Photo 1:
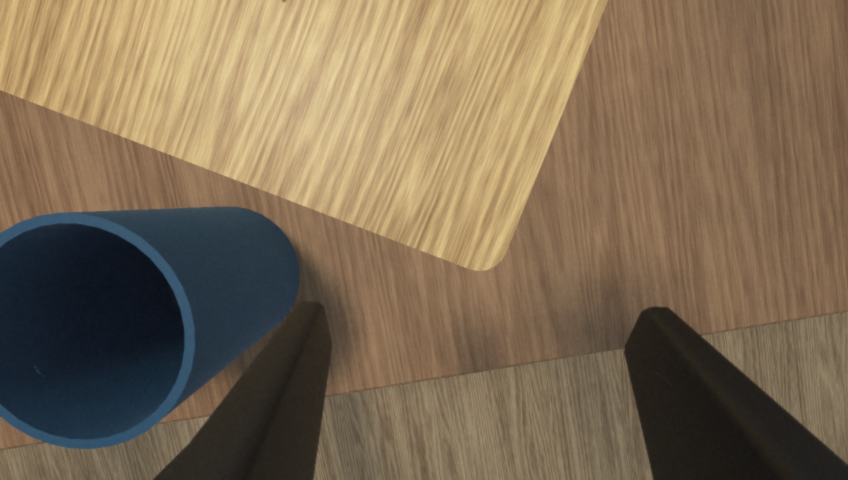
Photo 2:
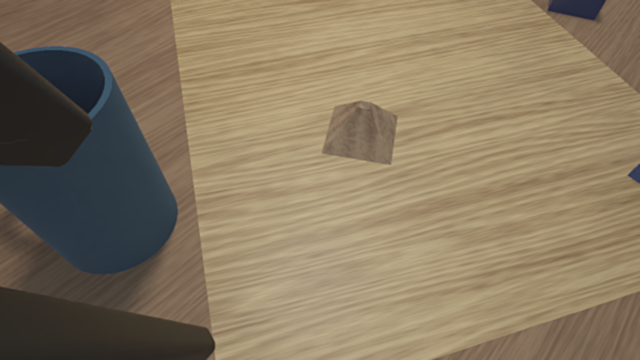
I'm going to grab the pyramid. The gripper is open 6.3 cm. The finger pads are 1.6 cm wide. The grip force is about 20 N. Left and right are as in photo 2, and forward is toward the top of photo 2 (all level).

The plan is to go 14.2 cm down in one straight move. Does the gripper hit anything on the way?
Yes.
